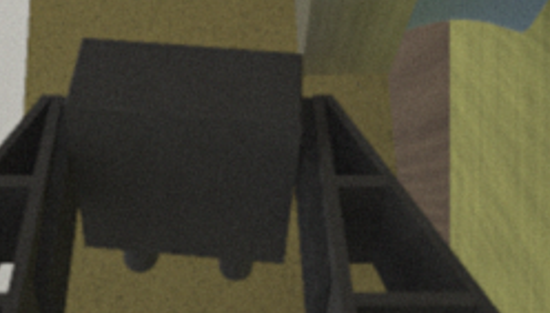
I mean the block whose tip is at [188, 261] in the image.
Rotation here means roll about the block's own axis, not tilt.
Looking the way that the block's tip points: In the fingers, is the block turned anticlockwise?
No

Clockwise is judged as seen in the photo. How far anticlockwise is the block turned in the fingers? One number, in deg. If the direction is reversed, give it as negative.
-5

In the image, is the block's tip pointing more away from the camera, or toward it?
Away

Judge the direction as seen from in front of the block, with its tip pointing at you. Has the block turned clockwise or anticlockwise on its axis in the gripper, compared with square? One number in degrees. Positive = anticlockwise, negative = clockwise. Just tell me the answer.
5

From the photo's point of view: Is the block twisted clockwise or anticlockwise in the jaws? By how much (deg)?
Clockwise, 5°
